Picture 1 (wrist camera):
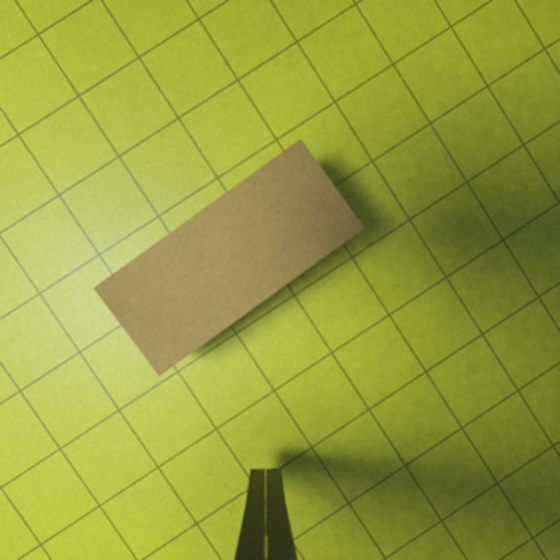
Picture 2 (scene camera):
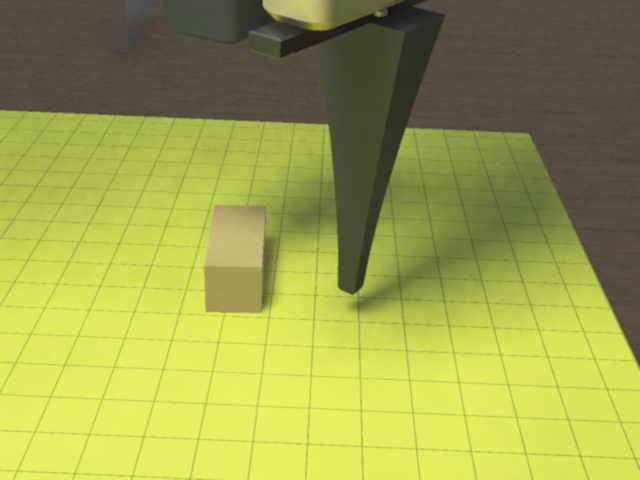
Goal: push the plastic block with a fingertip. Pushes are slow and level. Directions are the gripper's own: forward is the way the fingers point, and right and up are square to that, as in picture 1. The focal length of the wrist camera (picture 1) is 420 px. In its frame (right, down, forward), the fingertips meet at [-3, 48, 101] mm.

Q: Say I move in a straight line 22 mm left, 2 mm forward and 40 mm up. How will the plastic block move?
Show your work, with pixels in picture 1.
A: The push goes from [265, 481] to [173, 316].
In picture 1, it goes mostly up.
The center of mass is at [233, 258].
The push's line passes left of the center of mass.
Pushing up, left of the center of mass, turns it clockwise.
Answer: It slides, and turns clockwise by about 20° (seen from above).
